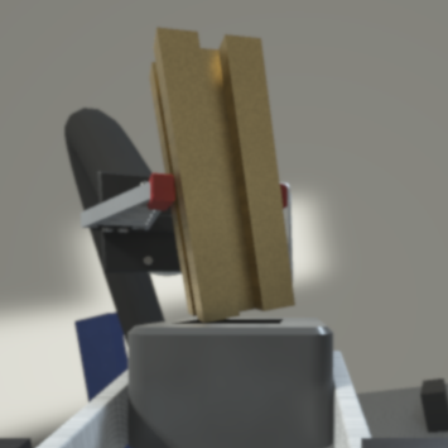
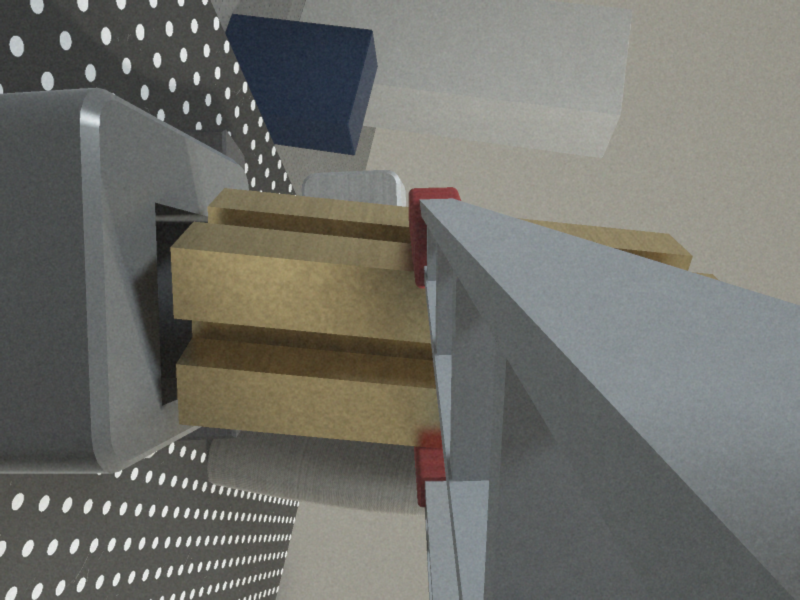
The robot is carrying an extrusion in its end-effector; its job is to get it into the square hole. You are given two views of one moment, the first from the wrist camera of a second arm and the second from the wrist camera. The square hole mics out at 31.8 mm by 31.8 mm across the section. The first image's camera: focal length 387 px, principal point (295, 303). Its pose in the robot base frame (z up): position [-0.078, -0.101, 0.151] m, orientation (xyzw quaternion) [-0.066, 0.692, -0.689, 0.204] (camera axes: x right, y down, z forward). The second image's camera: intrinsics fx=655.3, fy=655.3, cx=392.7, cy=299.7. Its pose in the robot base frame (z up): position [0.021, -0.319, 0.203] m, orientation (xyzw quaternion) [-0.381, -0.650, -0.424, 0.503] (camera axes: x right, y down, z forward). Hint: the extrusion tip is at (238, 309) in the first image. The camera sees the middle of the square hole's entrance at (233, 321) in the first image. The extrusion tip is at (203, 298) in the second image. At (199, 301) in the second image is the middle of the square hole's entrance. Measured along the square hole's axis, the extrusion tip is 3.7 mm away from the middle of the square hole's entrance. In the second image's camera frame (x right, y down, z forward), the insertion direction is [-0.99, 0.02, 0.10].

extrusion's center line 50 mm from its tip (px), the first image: (216, 160)
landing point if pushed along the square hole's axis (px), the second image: (182, 299)
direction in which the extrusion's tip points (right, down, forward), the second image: [-0.99, -0.10, -0.03]

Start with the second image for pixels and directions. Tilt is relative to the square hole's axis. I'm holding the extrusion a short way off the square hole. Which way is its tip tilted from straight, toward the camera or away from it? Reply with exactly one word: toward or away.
toward

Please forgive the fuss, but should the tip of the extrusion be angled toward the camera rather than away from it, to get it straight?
No
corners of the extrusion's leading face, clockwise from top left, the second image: (224, 187), (225, 334), (178, 424), (170, 247)

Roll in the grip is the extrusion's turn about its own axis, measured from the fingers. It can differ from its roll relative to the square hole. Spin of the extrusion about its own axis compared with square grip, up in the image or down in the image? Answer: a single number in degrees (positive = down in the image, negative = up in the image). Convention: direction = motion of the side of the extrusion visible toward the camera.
0
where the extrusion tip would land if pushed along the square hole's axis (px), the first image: (238, 320)
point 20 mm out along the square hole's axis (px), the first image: (233, 260)
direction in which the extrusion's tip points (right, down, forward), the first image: [0.13, 0.98, 0.13]
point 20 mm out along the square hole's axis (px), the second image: (307, 298)

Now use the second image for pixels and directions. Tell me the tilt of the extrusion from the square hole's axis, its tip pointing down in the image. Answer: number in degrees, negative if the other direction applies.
-7

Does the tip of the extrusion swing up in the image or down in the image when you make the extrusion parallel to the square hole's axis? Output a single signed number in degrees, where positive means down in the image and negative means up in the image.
7

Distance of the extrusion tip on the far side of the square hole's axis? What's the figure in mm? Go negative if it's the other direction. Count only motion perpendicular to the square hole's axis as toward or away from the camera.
-7.1

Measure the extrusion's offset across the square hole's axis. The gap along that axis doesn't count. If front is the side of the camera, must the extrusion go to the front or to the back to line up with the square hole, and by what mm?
To the back, 7.1 mm.
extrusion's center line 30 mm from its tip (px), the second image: (380, 315)

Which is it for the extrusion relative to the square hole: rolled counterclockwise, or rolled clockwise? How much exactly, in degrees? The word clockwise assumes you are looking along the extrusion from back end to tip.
counterclockwise, 24°

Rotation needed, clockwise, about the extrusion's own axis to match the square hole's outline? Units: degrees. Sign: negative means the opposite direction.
24

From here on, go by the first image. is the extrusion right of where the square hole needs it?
yes
